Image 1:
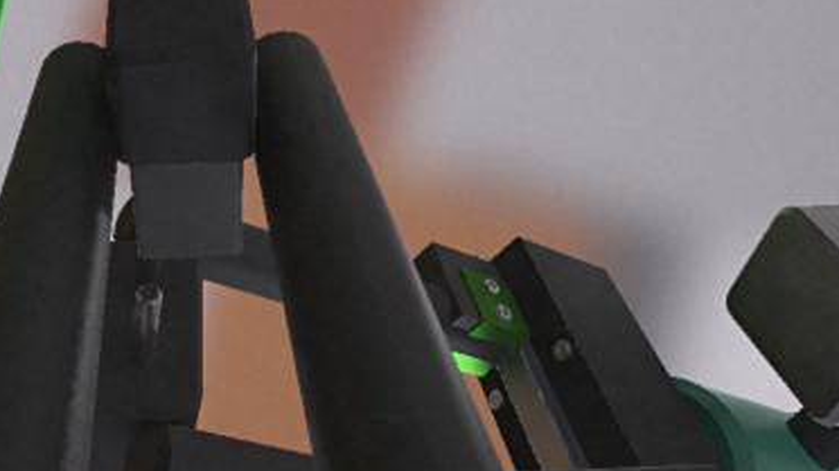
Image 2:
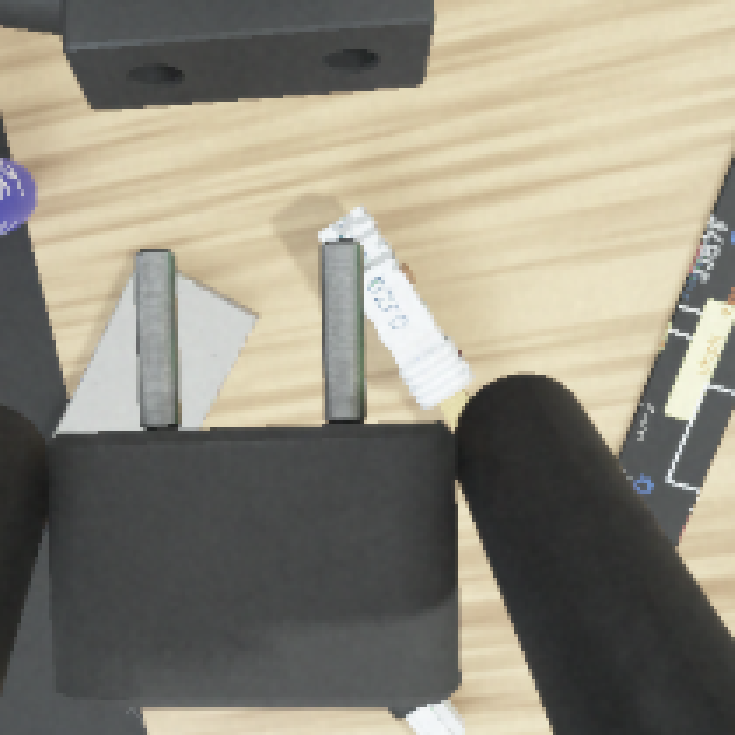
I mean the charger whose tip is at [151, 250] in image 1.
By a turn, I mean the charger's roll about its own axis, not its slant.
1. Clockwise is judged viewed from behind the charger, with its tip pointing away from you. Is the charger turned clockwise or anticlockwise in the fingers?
anticlockwise
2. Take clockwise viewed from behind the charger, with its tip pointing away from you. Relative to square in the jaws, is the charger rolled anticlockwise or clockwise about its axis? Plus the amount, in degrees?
anticlockwise, 6°
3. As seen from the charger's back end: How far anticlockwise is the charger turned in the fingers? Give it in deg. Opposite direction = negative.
+6
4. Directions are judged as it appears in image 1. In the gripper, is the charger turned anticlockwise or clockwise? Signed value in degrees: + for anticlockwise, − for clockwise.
-6
